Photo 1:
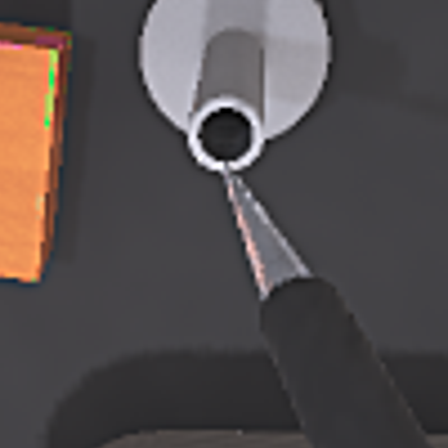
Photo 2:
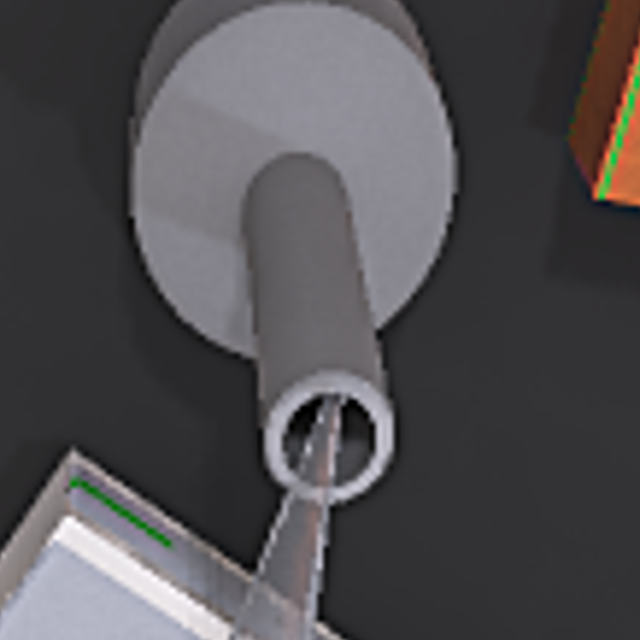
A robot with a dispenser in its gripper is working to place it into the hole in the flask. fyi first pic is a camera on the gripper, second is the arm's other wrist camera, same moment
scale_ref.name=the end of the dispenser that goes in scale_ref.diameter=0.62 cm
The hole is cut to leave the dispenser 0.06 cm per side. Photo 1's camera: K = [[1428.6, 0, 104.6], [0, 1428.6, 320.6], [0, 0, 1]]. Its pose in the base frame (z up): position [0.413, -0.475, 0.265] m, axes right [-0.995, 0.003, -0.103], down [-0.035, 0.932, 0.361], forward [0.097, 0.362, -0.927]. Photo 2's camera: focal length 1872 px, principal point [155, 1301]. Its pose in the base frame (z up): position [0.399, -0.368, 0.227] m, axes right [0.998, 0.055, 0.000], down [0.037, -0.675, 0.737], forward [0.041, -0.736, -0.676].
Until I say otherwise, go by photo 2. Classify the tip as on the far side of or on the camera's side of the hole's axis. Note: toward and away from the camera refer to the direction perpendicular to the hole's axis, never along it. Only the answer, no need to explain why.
Camera's side
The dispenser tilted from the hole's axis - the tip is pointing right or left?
Right
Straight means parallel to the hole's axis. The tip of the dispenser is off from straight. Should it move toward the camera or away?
toward
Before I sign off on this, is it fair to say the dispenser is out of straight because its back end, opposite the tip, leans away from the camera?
No
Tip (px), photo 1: [226, 168]
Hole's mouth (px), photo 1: [226, 135]
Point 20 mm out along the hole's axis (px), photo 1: [221, 175]
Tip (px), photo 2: [334, 397]
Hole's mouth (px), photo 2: [329, 441]
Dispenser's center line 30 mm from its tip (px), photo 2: [289, 572]
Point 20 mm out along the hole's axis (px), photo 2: [347, 562]
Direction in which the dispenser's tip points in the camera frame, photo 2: [0.16, -0.71, 0.68]
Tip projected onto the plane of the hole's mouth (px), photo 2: [333, 387]
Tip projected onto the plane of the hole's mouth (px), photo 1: [226, 165]
